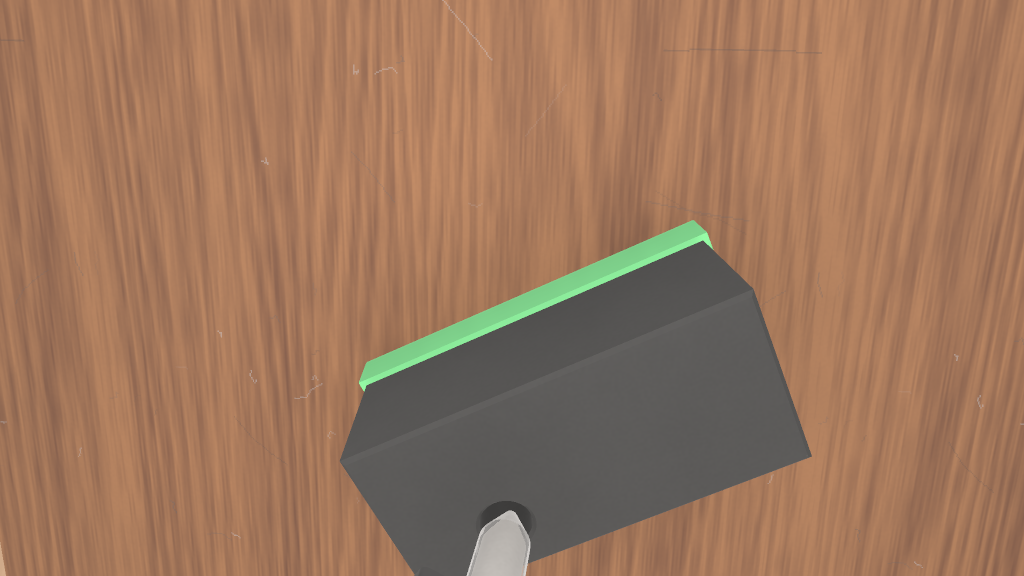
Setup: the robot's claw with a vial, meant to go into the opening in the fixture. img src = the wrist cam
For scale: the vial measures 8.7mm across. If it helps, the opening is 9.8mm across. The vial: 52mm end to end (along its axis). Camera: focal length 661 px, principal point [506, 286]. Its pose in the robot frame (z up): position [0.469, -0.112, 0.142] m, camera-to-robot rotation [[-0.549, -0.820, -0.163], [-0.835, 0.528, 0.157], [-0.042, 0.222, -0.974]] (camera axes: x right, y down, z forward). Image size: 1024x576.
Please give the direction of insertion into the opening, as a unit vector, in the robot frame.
[0.15, -0.02, -0.99]
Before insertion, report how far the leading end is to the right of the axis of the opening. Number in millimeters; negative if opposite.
0.9
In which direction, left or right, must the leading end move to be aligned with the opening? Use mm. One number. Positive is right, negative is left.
-0.9
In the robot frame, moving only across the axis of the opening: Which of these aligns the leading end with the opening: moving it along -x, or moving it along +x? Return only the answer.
-x
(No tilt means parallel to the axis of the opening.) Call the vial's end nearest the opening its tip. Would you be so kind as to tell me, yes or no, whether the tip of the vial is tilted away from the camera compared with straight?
Yes
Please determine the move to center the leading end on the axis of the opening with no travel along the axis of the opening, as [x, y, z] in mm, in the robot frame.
[-3.8, 3.4, -0.7]
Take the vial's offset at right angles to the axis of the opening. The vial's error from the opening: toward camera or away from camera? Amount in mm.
Toward camera, 5.1 mm.
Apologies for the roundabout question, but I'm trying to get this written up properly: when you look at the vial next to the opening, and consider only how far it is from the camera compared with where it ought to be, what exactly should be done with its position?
Move it farther from the camera
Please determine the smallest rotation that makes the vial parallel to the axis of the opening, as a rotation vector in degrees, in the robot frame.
[4, -11, 1]
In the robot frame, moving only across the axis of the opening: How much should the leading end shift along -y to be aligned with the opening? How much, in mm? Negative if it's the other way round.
-3.4
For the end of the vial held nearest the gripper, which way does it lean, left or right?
left
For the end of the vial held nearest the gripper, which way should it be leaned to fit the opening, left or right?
right
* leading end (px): [510, 516]
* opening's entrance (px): [506, 525]
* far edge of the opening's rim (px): [506, 546]
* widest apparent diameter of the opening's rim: 54 px
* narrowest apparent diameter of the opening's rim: 43 px
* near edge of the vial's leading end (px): [510, 510]
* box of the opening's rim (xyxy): [479, 503, 532, 546]
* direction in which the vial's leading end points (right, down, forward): [0.14, -0.23, 0.96]
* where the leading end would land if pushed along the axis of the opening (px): [510, 502]
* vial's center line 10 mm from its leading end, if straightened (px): [512, 558]
